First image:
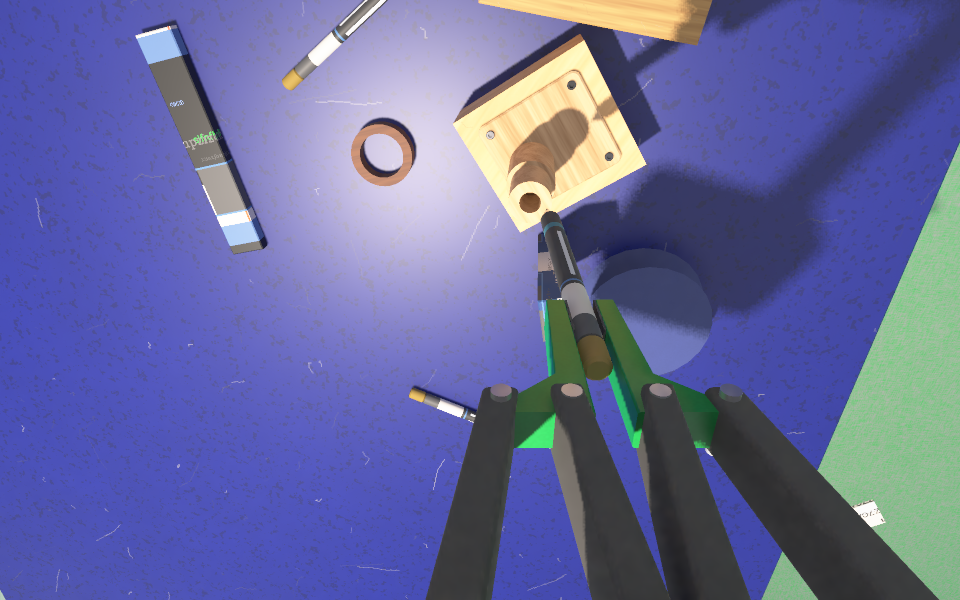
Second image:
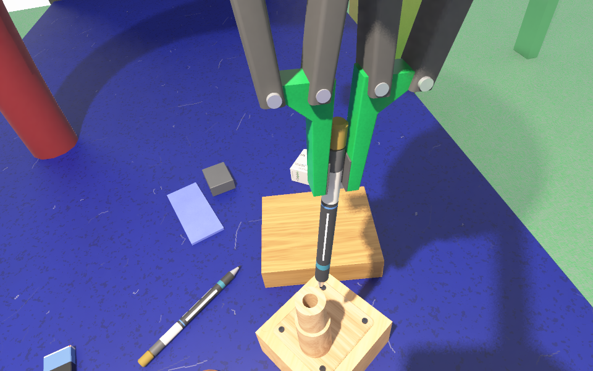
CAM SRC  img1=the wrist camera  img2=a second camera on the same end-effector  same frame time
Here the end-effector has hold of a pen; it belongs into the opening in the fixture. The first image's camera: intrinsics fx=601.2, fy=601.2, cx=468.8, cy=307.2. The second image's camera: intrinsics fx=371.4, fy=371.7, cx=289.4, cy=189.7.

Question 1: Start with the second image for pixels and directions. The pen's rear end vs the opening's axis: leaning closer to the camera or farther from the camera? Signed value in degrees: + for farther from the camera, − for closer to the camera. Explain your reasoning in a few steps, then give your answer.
Leading end at (320, 288)
50 mm back along its center line: (326, 230)
If it were straight, that would be at (315, 232)
The difference has a component of 1.2 px farther from the camera
At about 1.69 px/mm, that's 1.2 / 1.69 = 0.7 mm
Its rear end leans asin(0.7 / 50) = 1° that way, so its leading end points closer to the camera
Answer: 1
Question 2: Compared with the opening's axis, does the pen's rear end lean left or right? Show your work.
Leading end at (320, 288)
50 mm back along its center line: (326, 230)
If it were straight, that would be at (315, 232)
The difference has a component of 11.0 px right
At about 2.14 px/mm, that's 11.0 / 2.14 = 5.1 mm
Its rear end leans asin(5.1 / 50) = 6° that way, so its leading end points left
Answer: right
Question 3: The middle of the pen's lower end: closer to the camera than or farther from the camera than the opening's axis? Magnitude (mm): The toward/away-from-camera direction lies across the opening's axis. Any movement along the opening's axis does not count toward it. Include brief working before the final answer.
The second image: leading end at (320, 288), opening at (310, 300)
The first image: leading end at (546, 209), opening at (530, 202)
Let g be the gap along the axis, d the offset away from the second image's camera, and s the offset to the right in the second image
s ≈ 6.6 mm
In the second image it looks 6.1 mm out along the axis: 0.48 g + 0.88 d - 0.03 s = 6.1
In the first image it looks 2.5 mm out along the axis: 0.33 g - 0.93 d + 0.16 s = 2.5
Solving: g = 9.7 mm, d = 1.9 mm
Answer: farther, 1.9 mm
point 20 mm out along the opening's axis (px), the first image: (529, 220)
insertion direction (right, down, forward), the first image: [0.10, -0.49, 0.87]
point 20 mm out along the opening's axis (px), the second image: (307, 282)
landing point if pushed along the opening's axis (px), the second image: (321, 296)
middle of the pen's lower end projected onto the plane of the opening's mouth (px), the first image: (546, 201)
